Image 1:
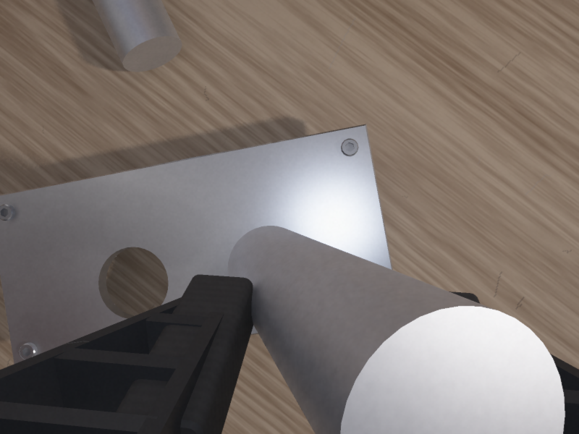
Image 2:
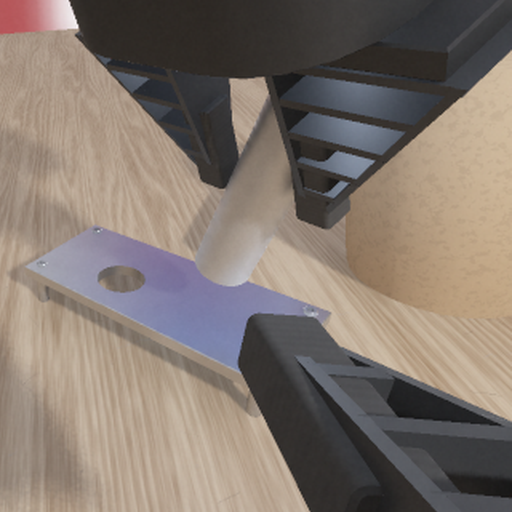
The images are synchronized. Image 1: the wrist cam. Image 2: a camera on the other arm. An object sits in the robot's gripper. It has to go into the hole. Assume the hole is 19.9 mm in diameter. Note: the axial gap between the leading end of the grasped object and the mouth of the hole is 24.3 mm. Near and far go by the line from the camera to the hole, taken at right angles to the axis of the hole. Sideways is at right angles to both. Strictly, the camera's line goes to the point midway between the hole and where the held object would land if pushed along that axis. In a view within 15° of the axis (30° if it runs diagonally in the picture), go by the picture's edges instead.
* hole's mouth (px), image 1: x=133, y=283
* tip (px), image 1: x=269, y=267
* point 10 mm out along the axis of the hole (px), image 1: x=117, y=287
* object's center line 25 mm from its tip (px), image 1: x=297, y=291
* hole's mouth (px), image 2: x=120, y=278
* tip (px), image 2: x=222, y=264
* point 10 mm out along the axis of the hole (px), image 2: x=121, y=258
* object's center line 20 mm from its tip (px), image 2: x=243, y=224
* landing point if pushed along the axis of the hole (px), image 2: x=214, y=320
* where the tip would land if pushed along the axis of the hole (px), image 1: x=281, y=259
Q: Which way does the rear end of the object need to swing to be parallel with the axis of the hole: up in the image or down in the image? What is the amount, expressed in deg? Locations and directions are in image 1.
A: 10.4° up
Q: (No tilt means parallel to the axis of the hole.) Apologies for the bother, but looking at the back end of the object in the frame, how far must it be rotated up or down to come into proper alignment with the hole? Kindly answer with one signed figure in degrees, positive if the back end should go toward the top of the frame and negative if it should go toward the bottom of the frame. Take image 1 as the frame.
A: +10.4°
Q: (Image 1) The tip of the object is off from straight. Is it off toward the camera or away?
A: away
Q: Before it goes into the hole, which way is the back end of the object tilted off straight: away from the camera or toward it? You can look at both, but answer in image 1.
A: The back end is tilted 15.7° toward the camera.
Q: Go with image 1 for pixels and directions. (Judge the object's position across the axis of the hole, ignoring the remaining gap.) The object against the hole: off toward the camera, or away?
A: toward the camera
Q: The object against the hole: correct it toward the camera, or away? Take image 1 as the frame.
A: away
